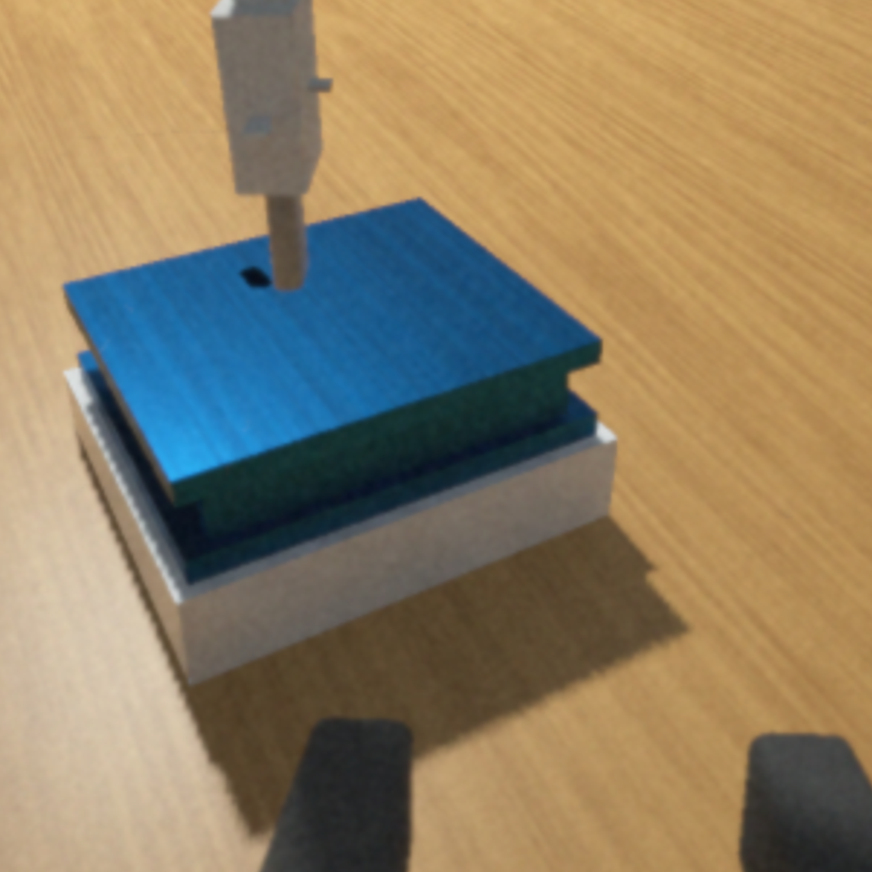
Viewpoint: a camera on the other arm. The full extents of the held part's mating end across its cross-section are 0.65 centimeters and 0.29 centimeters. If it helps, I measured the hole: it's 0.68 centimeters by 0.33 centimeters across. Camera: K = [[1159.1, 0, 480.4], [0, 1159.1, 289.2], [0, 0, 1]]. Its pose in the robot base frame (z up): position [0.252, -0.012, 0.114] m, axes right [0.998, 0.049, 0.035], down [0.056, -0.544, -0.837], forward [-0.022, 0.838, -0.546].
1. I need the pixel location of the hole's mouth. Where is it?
[255, 277]
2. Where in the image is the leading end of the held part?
[291, 275]
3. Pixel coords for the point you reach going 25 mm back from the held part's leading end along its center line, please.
[266, 29]
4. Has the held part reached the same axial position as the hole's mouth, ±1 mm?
no
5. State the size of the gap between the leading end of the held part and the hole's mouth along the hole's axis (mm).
23.1 mm
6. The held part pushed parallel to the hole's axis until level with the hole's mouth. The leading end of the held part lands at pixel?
[309, 461]
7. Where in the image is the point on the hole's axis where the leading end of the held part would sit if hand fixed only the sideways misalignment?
[238, 123]
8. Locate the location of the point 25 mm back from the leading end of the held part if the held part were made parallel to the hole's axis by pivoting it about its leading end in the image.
[268, 29]
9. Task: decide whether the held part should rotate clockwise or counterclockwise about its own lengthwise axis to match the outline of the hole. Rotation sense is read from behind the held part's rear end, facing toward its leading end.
counterclockwise
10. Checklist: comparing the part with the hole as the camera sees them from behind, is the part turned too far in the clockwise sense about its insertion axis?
Yes
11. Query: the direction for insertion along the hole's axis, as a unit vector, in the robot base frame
[0.04, -0.06, -1.00]
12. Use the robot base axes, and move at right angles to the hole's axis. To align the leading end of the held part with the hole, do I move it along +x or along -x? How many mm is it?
-x, 14.9 mm
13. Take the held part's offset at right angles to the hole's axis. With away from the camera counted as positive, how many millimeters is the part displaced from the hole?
-43.4 mm
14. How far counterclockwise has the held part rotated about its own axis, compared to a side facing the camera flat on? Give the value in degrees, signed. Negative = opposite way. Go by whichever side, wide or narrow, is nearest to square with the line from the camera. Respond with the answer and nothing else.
-12
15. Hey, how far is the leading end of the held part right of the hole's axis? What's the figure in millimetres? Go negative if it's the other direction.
+4.2
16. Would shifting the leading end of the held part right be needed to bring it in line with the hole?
no
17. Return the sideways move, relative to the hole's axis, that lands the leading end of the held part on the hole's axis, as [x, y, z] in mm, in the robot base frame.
[-14.9, 40.8, -3.1]
